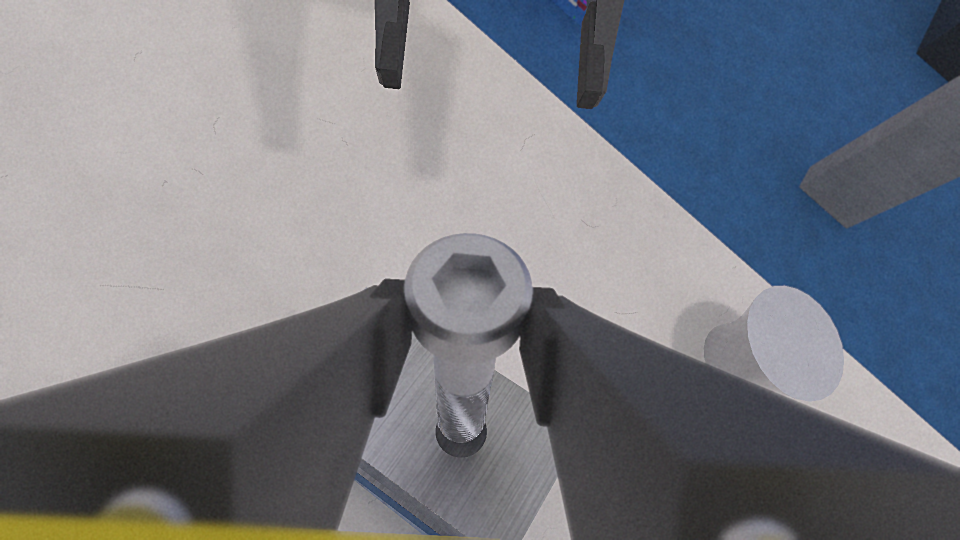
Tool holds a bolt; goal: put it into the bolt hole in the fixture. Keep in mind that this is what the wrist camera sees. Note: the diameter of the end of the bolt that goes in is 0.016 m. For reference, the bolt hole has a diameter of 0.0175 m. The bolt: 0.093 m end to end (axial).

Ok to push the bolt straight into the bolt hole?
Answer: No. Move the bolt 2.2 mm toward the camera. Then push it straight in.
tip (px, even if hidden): [461, 419]
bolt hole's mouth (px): [461, 431]
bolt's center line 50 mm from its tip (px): [464, 364]
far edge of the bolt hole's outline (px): [463, 405]
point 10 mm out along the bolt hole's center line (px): [462, 422]
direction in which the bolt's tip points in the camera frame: [-0.05, 0.51, 0.86]
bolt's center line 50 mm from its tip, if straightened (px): [466, 364]
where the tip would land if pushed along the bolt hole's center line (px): [460, 424]
